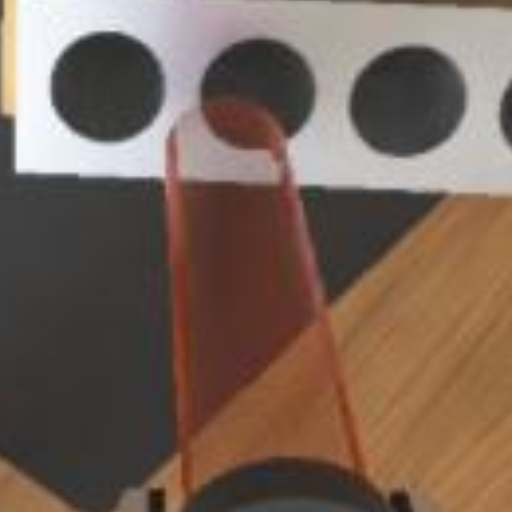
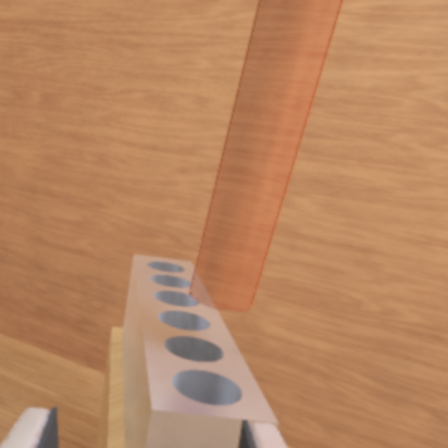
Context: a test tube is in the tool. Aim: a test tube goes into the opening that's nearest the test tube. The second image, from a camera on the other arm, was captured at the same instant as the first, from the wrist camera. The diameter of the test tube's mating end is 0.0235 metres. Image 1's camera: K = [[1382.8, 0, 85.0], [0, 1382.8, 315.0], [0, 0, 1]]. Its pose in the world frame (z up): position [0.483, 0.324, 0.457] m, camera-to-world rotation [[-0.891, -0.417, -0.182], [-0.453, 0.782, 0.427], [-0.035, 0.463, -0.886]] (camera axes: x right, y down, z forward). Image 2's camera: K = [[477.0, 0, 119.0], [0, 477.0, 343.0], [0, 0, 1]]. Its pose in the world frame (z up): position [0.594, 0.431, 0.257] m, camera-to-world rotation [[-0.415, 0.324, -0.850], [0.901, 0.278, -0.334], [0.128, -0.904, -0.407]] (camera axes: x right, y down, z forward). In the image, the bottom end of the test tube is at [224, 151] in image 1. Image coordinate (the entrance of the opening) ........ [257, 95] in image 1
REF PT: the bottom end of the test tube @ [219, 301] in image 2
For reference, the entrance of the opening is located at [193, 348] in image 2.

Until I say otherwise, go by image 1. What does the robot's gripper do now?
Tilt the test tube's back end 2 deg toward the viewer, pivoting on its tip. Shift the test tube 8.5 mm to the right and 1.8 mm toward the viewer. Then push it straight in.
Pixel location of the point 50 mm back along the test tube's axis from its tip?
[242, 273]
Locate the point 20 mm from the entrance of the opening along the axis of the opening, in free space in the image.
[265, 128]
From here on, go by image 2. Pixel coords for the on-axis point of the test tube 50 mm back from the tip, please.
[257, 158]
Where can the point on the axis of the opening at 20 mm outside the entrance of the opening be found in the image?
[203, 302]
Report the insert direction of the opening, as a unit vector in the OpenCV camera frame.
[-0.13, 0.90, 0.41]
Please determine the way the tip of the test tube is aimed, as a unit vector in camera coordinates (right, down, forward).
[-0.17, 0.90, 0.40]
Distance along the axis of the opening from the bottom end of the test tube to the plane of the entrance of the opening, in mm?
23.5 mm
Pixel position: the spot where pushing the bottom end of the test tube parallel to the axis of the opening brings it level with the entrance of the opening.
[206, 357]
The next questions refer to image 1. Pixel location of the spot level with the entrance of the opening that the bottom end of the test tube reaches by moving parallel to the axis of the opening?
[218, 111]
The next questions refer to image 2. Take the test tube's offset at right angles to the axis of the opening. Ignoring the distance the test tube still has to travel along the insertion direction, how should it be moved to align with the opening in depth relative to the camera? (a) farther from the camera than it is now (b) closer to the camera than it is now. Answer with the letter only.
a
